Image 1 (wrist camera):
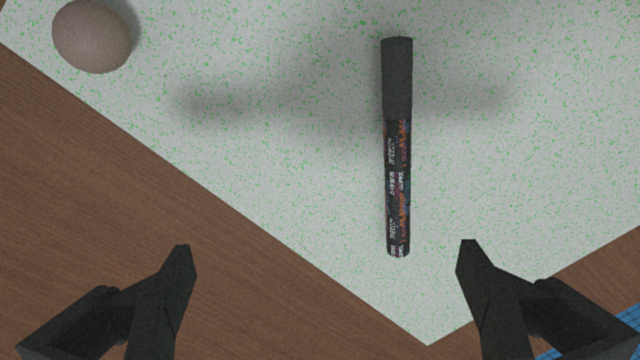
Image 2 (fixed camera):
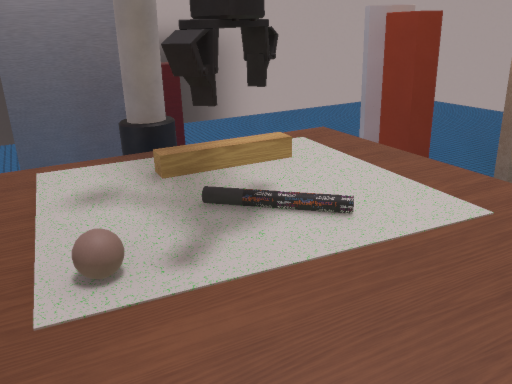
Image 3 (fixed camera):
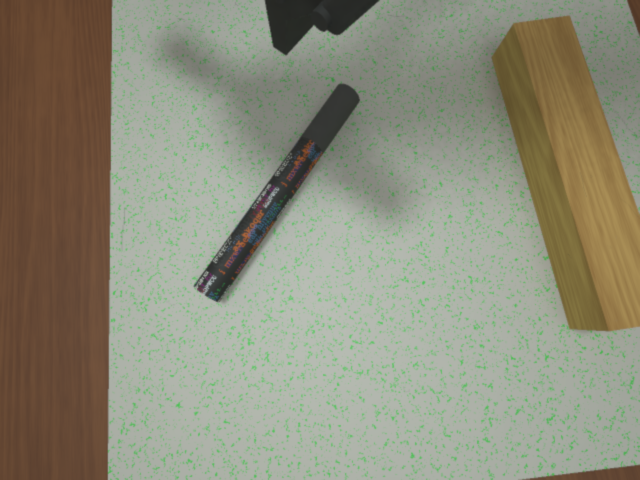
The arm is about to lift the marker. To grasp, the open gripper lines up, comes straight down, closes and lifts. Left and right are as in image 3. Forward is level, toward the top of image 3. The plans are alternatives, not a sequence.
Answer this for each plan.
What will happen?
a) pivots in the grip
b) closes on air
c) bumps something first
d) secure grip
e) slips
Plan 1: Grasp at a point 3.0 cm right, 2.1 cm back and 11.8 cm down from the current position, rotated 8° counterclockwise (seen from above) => c
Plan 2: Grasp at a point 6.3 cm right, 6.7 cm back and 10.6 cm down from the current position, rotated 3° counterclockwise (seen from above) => c
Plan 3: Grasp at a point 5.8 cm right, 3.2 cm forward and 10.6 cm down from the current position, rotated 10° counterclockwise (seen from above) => b
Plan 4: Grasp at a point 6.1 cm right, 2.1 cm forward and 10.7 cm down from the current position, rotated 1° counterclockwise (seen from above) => d
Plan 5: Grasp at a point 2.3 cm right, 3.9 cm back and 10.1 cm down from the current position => d
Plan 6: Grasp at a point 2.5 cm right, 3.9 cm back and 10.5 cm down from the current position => d
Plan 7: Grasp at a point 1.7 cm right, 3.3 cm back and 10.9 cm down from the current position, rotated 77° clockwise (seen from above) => c
